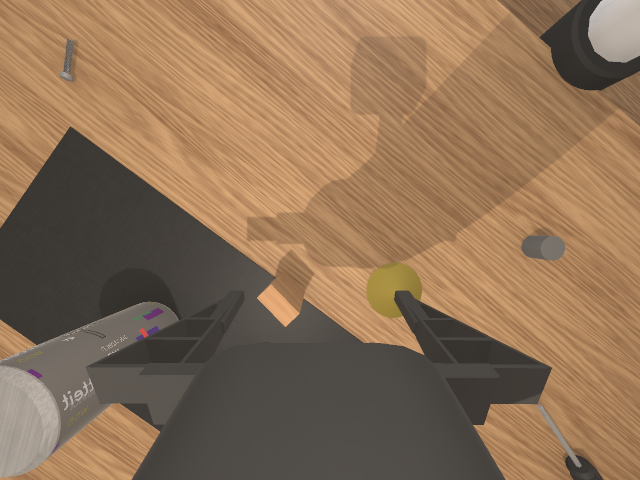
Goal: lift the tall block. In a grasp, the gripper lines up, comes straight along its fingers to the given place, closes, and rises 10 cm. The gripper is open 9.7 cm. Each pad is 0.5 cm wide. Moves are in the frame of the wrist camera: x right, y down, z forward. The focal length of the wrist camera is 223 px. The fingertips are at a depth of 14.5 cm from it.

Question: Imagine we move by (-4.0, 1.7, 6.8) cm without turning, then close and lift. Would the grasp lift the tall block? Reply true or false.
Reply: true

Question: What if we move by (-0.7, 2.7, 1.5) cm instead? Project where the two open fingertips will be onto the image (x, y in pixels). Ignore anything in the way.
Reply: (241, 328) and (377, 328)

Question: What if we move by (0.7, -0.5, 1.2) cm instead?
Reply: (260, 283) and (399, 283)
